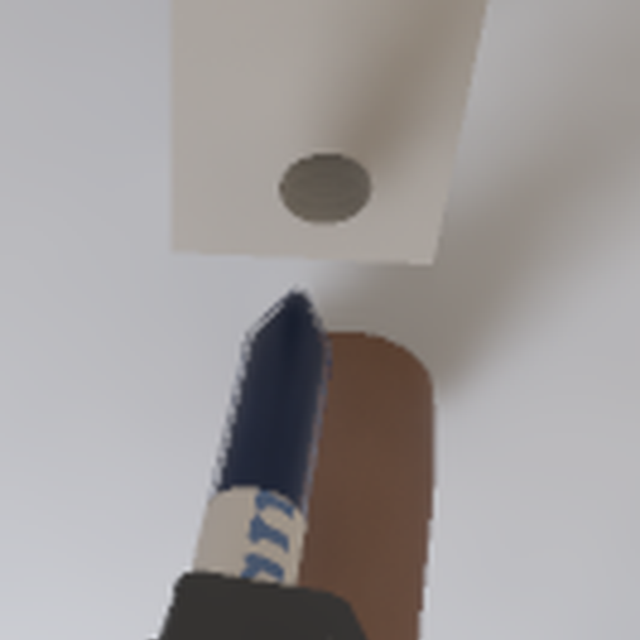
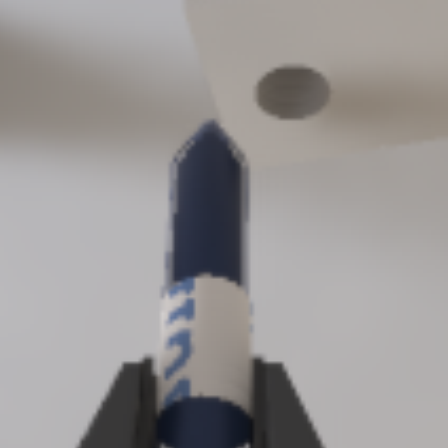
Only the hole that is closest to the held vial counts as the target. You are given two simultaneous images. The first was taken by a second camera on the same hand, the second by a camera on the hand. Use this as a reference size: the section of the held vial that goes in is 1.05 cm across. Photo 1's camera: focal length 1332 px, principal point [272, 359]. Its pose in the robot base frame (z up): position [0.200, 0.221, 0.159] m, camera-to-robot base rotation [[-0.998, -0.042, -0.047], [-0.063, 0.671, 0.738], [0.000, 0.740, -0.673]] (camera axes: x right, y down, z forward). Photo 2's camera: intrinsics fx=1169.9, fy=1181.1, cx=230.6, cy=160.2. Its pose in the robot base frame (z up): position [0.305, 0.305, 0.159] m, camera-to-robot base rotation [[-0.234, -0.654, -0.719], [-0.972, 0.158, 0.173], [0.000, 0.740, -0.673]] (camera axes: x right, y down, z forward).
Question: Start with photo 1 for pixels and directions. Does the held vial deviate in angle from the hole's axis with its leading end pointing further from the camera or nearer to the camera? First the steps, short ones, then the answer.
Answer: If it were straight, the held vial would be seen about 45° from end-on
It's seen about 43° from end-on
Its tail end leans 45 - 43 = 2° nearer to the camera, so its leading end points further from the camera
Final answer: Further
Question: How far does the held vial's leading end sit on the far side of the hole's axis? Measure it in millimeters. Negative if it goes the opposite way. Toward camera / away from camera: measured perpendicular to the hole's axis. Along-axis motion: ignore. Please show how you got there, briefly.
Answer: Photo 1: leading end at [299, 295], hole at [325, 189]
Photo 2: leading end at [210, 127], hole at [292, 93]
Let g be the gap along the axis, d the offset away from photo 1's camera, and s the offset to the right in photo 1
s ≈ -3.6 mm
In photo 1 it looks 12.6 mm out along the axis: 0.65 g + 0.76 d + 0.01 s = 12.6
In photo 2 it looks -11.8 mm across the axis (right is positive): -0.96 d + 0.26 s = -11.8
Solving: g = 6.2 mm, d = 11.3 mm
Final answer: 11.3
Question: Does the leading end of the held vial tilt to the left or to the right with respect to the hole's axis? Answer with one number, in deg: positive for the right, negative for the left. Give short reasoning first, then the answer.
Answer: Leading end at [299, 295]
30 mm back along its center line: [261, 483]
If it were straight, that would be at [302, 493]
The difference has a component of 40.5 px to the left
At about 9.38 px/mm, that's 40.5 / 9.38 = 4.3 mm
Its tail end leans asin(4.3 / 30) = 8° that way, so its leading end points to the right
Final answer: 8
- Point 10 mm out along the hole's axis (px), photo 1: [328, 247]
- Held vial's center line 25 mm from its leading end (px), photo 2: [207, 249]
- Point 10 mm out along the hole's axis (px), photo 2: [295, 144]
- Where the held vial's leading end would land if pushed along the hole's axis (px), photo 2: [211, 95]
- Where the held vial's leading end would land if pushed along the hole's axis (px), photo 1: [298, 259]
